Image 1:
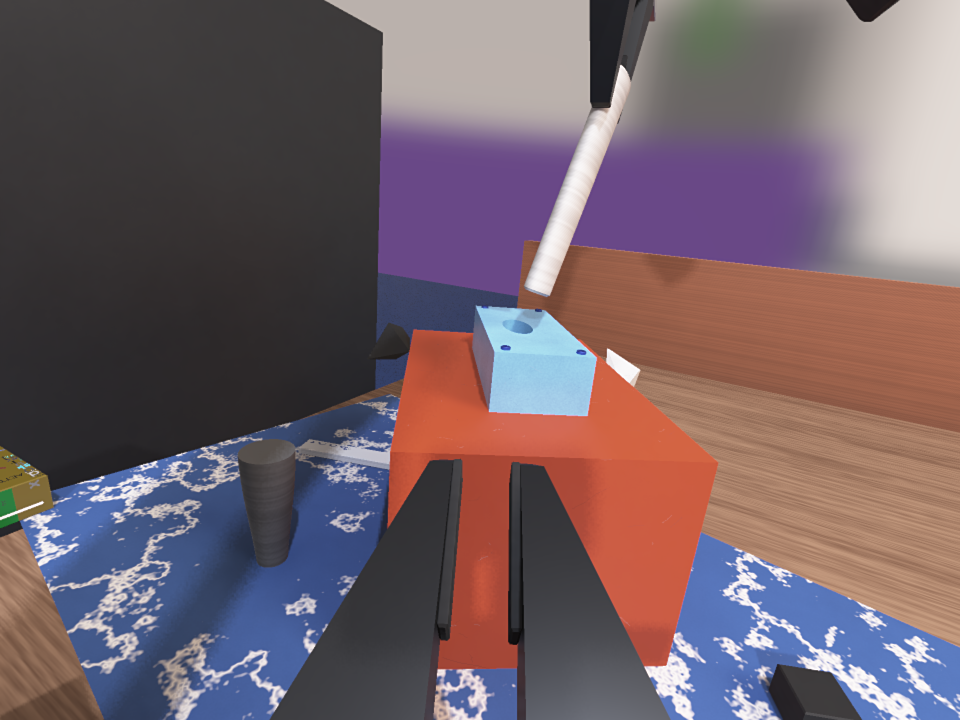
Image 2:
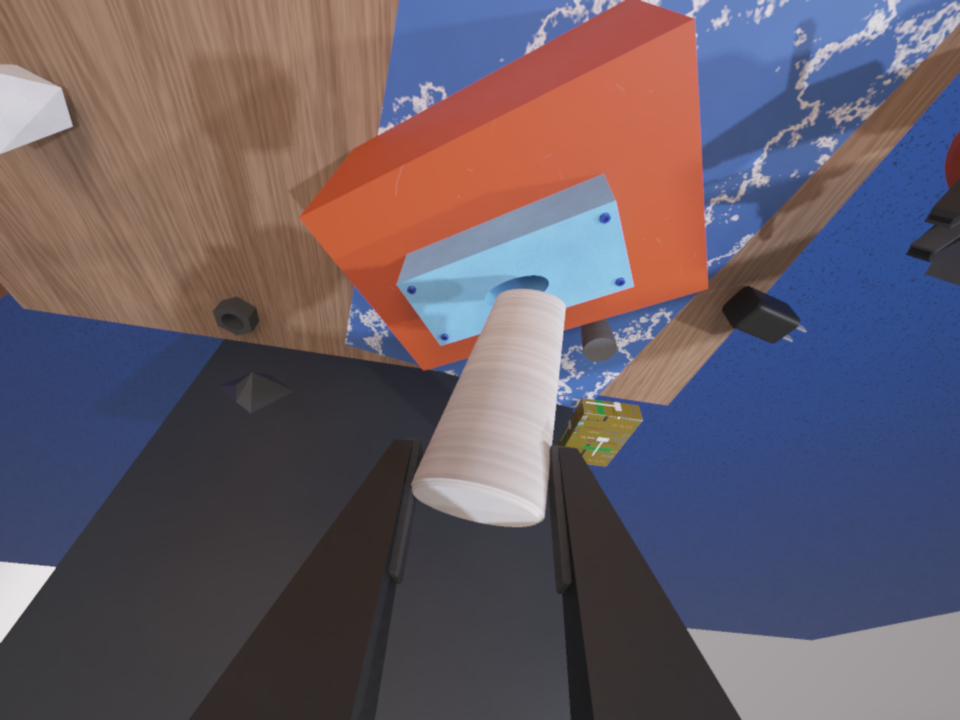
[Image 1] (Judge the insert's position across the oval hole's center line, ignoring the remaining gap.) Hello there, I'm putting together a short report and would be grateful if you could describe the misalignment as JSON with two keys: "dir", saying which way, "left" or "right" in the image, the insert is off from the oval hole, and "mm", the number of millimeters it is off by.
{"dir": "right", "mm": 7.9}
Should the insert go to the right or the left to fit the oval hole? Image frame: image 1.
It should go to the left.
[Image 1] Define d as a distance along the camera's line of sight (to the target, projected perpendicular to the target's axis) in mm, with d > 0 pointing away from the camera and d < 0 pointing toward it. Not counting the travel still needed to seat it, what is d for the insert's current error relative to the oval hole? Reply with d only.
-7.5
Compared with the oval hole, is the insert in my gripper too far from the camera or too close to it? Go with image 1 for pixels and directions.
It's too close to the camera.
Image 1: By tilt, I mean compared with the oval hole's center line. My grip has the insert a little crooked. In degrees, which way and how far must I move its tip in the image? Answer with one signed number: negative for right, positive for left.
-15°
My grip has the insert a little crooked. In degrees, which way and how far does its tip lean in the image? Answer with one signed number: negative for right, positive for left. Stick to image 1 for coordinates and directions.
15°
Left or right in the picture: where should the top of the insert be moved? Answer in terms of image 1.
Left
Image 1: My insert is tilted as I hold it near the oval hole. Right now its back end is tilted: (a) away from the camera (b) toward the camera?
a
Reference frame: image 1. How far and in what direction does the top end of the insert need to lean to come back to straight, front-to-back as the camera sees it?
7° toward the camera
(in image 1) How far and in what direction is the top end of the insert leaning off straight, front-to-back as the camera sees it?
7° away from the camera
